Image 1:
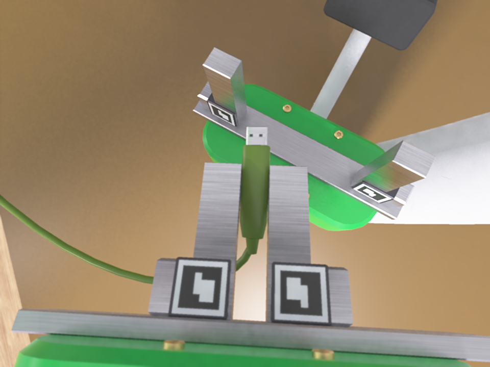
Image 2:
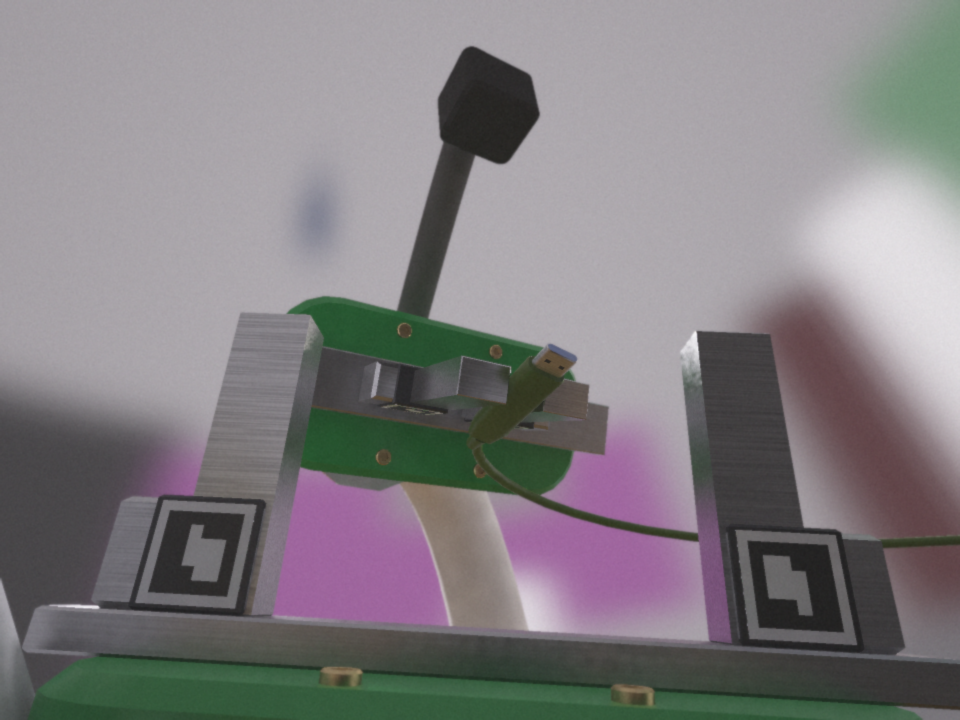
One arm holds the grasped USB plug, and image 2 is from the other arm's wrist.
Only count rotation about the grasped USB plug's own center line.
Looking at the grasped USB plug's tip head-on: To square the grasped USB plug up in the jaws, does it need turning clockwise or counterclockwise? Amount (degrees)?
15° counterclockwise
